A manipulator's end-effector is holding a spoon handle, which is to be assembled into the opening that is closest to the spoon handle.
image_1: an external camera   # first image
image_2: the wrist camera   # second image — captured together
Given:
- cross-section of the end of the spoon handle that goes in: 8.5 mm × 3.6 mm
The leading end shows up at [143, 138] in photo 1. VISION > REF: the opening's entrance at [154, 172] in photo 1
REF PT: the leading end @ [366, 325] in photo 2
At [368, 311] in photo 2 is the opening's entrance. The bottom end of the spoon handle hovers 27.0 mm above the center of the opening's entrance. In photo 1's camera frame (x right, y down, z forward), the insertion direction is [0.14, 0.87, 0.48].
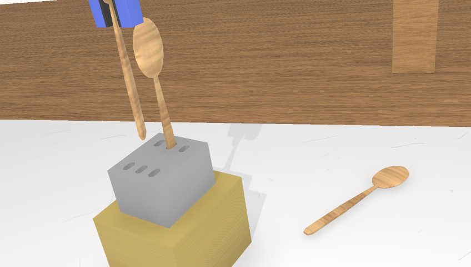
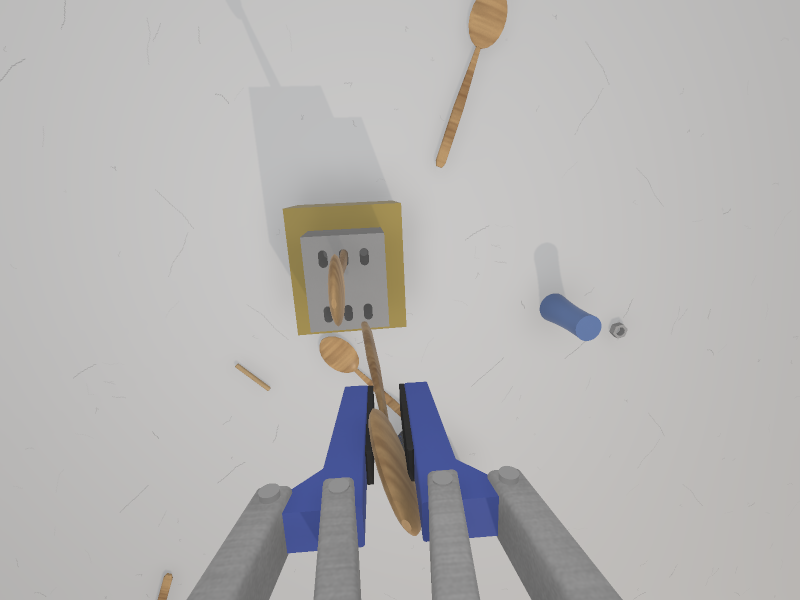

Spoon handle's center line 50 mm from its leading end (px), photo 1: [127, 69]
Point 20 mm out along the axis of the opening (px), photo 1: [147, 148]
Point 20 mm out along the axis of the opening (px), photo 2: [369, 322]
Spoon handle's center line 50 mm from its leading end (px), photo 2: [374, 366]
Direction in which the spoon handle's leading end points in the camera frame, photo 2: [-0.16, -0.28, 0.95]
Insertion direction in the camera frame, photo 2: [-0.11, -0.26, 0.96]
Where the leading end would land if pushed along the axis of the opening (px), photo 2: [365, 311]
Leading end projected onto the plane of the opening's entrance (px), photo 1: [152, 171]

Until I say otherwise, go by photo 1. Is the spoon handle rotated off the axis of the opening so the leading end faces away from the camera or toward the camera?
Away

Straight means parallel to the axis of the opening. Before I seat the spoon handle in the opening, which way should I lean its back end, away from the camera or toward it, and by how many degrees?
Away from the camera, by 3 degrees.

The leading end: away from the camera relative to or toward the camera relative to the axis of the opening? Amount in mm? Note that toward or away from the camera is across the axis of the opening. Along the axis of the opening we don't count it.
Away, 1.6 mm

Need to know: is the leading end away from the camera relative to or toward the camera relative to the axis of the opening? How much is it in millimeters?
Away, 1.6 mm

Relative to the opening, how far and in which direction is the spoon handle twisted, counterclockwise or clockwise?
It's twisted 23° counterclockwise.

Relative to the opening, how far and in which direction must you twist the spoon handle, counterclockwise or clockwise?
Twist it 23° clockwise.

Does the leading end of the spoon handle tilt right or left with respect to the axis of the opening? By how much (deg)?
Left, 1°

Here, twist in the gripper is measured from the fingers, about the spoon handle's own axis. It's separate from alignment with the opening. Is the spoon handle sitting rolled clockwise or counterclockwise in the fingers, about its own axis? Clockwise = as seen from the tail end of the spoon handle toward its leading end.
Counterclockwise

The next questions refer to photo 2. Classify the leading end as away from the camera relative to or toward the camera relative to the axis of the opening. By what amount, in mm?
Toward, 0.4 mm
